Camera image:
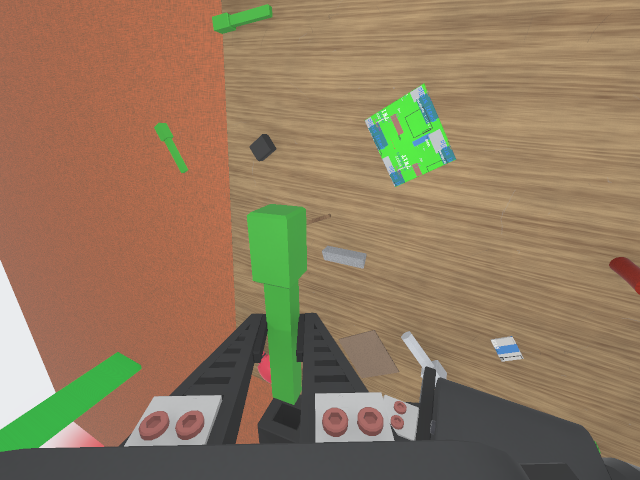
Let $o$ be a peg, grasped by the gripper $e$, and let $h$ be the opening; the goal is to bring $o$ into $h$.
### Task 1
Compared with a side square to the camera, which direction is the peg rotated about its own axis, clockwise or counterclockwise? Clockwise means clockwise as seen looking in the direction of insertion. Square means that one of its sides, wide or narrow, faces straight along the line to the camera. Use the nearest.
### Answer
Clockwise
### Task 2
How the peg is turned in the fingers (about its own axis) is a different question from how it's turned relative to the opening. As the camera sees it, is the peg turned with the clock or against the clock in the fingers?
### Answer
with
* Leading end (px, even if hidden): (287, 394)
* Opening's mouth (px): (289, 414)
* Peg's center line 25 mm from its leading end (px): (284, 348)
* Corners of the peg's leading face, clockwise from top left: (281, 385), (299, 392), (293, 404), (274, 397)
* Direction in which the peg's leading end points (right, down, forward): [0.00, 0.94, 0.34]
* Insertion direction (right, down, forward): [0.00, 0.94, 0.34]
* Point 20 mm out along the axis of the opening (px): (287, 380)
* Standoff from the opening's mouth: 12.4 mm
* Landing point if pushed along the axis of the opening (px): (288, 415)
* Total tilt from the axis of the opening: 0 deg
